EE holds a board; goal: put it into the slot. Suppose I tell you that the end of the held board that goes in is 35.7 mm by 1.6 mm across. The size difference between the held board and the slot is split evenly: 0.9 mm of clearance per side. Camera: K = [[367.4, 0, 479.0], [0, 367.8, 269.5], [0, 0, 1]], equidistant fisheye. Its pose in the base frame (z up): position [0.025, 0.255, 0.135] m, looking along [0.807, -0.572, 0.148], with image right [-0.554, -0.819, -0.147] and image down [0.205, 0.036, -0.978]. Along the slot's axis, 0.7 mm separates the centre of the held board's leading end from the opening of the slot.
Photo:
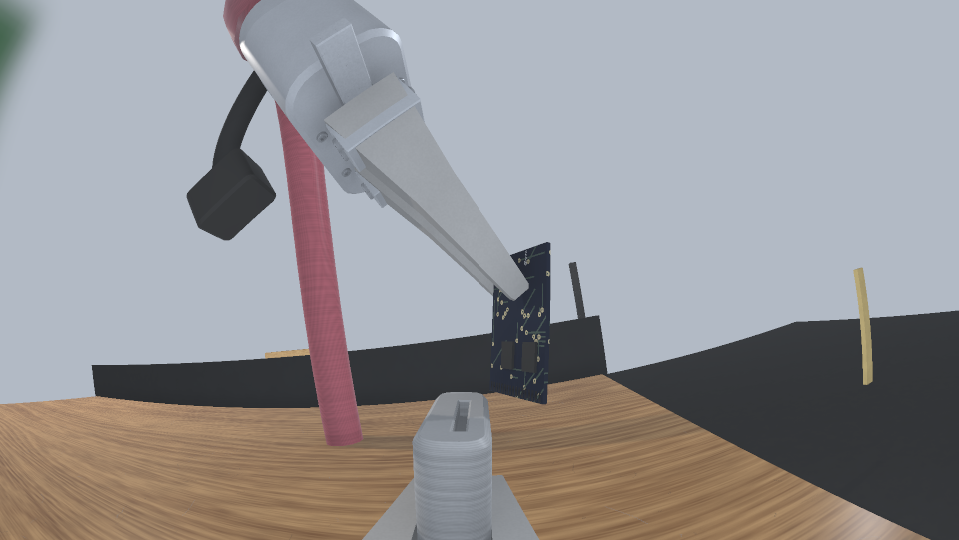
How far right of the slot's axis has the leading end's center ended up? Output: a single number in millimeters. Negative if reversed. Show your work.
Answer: Leading end at (515, 396), slot at (461, 413)
Gap along the axis ≈ 0.7 mm
Pushed straight in, it lands at (515, 398)
Its miss has a component of 53.3 px right
Scale that way ≈ 3.02 px/mm
Offset = 53.3 / 3.02 = 17.6 mm
So: +17.6

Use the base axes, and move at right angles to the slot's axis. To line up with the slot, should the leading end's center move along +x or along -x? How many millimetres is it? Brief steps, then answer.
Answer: Move right ≈ -17.6 mm, along [-0.58, -0.80, -0.15]
Move farther from the camera ≈ -21.1 mm, along [0.81, -0.59, 0.01]
x: -17.6 × -0.58 + -21.1 × 0.81 = -6.9 mm
So: -x, 6.9 mm

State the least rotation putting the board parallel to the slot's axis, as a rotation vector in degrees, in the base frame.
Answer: [-4, -1, 0]

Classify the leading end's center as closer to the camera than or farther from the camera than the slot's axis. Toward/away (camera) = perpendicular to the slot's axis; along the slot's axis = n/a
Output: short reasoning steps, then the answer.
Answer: Leading end at (515, 396), slot at (461, 413)
Gap along the axis ≈ 0.7 mm
Pushed straight in, it lands at (515, 398)
Its miss has a component of 14.3 px farther from the camera
Scale that way ≈ 0.68 px/mm
Offset = 14.3 / 0.68 = 21.0 mm
So: farther

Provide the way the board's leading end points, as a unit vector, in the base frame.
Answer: [0.07, 0.18, -0.98]

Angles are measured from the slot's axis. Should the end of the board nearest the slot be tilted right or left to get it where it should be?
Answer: right

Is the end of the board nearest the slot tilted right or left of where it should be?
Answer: left

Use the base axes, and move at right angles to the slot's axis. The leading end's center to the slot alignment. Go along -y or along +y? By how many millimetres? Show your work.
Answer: Move right ≈ -17.6 mm, along [-0.58, -0.80, -0.15]
Move farther from the camera ≈ -21.1 mm, along [0.81, -0.59, 0.01]
y: -17.6 × -0.8 + -21.1 × -0.59 = 26.5 mm
So: +y, 26.5 mm

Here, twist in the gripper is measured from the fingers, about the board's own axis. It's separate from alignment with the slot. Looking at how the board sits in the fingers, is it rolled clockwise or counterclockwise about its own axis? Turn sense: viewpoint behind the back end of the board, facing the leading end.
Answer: counterclockwise

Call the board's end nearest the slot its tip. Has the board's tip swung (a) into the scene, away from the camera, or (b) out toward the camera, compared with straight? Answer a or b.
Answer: b

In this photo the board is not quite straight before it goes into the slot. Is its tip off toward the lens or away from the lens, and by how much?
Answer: Toward the lens, 3°

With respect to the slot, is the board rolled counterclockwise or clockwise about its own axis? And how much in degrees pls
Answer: counterclockwise, 27°

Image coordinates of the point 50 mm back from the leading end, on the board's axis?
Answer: (519, 260)

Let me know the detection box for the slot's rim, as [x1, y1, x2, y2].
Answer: [451, 400, 469, 430]

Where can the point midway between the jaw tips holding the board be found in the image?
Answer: (517, 298)

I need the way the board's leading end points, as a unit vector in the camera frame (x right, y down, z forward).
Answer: [-0.04, 0.98, -0.19]
